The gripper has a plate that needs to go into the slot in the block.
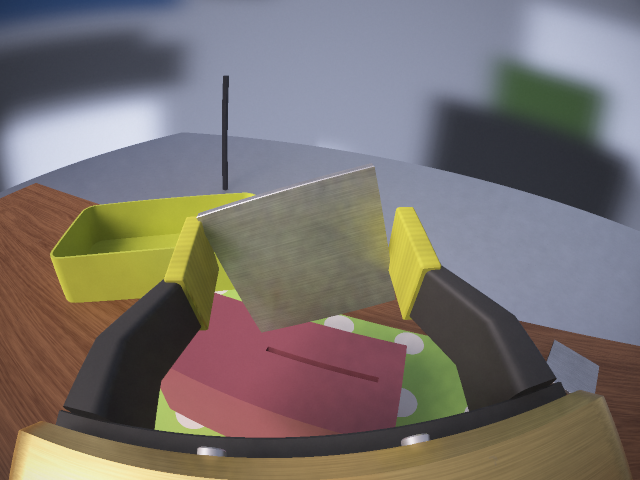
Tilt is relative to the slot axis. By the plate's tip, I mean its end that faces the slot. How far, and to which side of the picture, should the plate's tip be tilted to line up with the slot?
18° to the left
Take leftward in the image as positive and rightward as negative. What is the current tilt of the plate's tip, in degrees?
-18°
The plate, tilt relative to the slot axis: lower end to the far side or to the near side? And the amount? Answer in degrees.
Far side, 10 deg
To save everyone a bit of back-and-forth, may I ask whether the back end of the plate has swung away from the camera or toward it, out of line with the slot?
Toward
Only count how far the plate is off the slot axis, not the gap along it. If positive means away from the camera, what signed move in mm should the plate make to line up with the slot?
+3 mm
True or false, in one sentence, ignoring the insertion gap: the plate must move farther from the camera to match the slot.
True, it must move farther from the camera.
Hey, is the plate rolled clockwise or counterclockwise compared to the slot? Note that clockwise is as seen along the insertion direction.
Counterclockwise
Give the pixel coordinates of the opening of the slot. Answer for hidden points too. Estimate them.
(321, 365)
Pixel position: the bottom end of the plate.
(326, 315)
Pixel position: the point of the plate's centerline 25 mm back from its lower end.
(310, 271)
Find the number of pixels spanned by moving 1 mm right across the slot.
2.0
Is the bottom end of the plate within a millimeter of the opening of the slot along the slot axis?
No
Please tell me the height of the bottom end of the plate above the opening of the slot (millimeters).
36 mm
